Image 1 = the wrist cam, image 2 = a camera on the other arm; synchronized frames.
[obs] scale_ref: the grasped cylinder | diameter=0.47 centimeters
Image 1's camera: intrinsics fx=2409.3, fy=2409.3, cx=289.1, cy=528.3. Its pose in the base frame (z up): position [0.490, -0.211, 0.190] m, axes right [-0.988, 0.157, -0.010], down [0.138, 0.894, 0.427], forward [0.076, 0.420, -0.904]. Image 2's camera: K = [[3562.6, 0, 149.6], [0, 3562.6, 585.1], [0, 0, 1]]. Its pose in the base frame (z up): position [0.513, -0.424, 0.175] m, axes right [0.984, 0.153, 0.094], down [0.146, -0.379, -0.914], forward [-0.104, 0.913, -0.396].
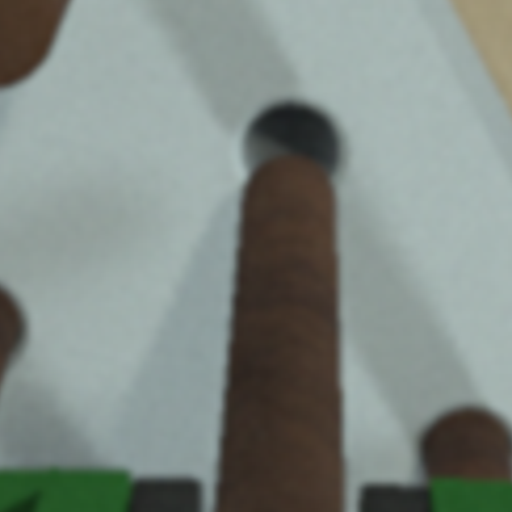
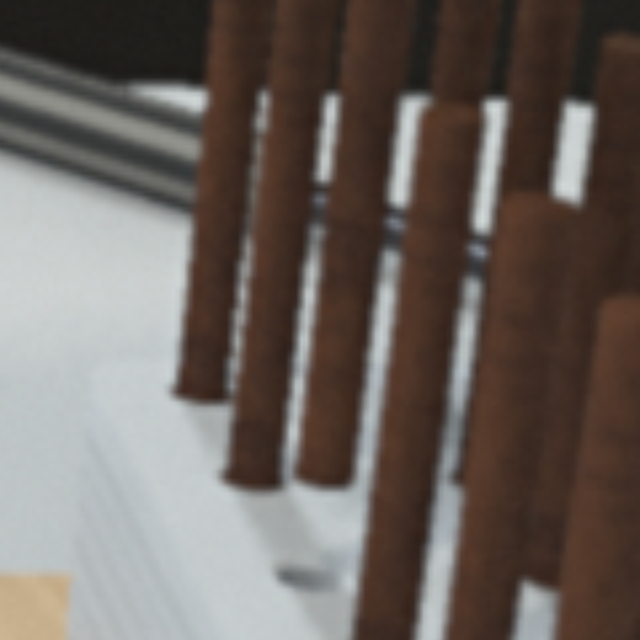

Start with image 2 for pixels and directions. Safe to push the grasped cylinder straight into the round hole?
Yes. It's lined up and straight, so push it straight in.
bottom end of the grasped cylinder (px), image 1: (288, 201)
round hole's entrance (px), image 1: (290, 153)
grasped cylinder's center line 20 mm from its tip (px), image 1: (284, 351)
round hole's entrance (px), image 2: (311, 575)
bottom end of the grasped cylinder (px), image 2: (324, 478)
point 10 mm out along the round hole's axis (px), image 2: (326, 452)
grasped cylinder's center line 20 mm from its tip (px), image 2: (355, 222)
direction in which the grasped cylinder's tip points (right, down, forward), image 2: [-0.09, 0.91, 0.40]
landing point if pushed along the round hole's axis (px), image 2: (312, 575)
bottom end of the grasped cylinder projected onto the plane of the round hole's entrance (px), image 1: (290, 154)
